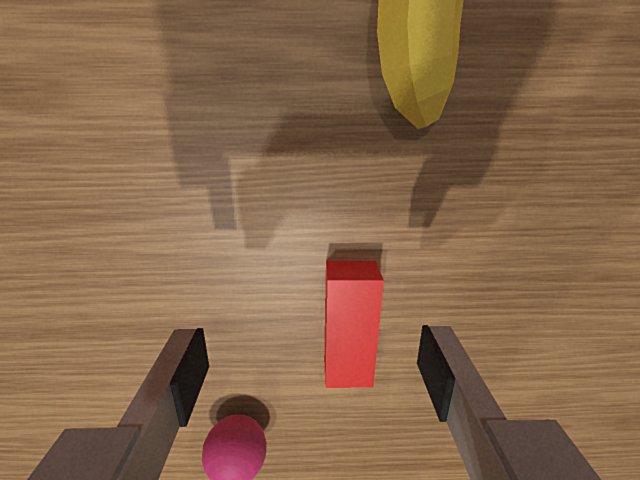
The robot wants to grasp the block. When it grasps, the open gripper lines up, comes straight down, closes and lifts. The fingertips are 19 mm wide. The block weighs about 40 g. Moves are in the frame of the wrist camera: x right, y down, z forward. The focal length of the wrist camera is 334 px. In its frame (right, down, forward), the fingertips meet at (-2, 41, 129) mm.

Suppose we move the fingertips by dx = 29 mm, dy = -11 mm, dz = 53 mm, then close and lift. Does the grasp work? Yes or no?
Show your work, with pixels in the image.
Open fingertips: (293, 295) and (443, 294)
Their height above the table: 13 mm
Way in: clear.
The fingers overlap it by 9 mm from their tips.
Width at the pads: 30 mm
Once gripped, the pads press on it head-on.
Weight: about 40 g
Center of mass: (350, 325), 21 mm horizontally from the middle of where it's gripped
The pads can hold that.
Answer: Yes
